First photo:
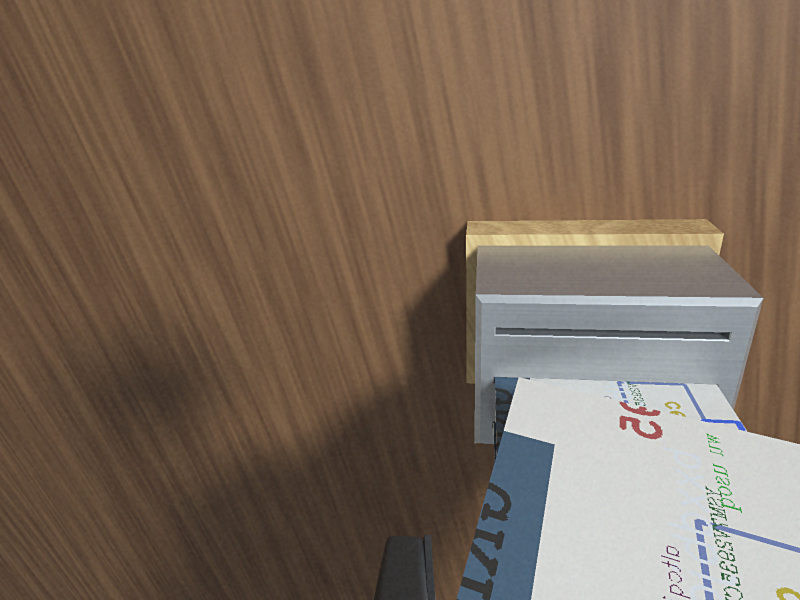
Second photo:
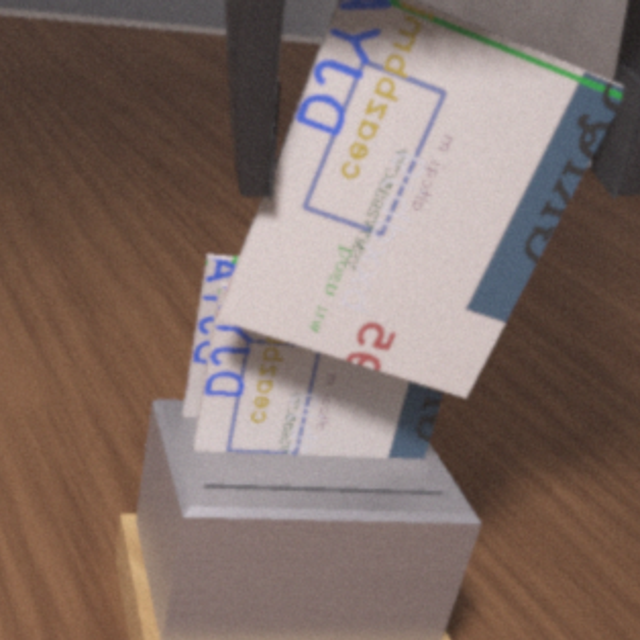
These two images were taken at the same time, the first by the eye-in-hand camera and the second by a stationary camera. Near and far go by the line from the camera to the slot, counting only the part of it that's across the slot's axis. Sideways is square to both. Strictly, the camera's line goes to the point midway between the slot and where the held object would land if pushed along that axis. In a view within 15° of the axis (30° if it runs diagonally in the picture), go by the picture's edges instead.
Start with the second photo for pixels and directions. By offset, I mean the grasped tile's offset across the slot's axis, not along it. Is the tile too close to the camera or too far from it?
Too close

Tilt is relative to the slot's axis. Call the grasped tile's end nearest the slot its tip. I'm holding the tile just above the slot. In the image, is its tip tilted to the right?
No

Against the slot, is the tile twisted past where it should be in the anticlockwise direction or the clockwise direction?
clockwise

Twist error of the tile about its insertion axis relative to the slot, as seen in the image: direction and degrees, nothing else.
clockwise 6°

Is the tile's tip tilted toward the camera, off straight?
Yes.

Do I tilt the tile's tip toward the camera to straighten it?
No.

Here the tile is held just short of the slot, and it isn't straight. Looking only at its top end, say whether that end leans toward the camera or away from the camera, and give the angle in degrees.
Away from the camera, 5°

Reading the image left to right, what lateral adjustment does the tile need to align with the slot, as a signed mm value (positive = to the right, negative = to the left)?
+4 mm

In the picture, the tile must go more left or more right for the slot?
More right
